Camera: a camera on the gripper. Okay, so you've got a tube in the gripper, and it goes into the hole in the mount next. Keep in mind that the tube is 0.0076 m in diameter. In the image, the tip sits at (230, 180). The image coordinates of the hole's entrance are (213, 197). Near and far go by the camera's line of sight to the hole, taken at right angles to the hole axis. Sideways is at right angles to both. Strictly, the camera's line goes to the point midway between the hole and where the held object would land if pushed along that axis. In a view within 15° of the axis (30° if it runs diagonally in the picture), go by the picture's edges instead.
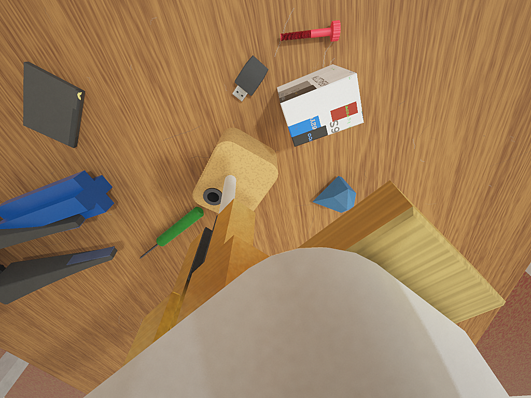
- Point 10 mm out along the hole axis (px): (210, 205)
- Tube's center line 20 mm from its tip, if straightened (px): (226, 196)
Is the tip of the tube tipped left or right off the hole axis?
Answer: Left
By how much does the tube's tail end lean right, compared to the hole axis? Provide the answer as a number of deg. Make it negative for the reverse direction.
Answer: +3
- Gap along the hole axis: 2.7 mm
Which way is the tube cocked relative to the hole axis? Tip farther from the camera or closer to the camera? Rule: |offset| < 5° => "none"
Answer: Farther
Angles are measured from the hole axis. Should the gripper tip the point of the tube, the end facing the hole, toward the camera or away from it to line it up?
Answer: Toward the camera
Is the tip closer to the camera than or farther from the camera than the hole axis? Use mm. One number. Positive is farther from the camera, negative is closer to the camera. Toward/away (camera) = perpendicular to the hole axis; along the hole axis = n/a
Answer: -19.6
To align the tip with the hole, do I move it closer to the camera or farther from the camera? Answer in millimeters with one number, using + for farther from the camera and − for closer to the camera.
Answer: +19.6
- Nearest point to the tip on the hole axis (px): (212, 199)
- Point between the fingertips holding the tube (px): (221, 227)
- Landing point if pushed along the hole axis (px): (231, 178)
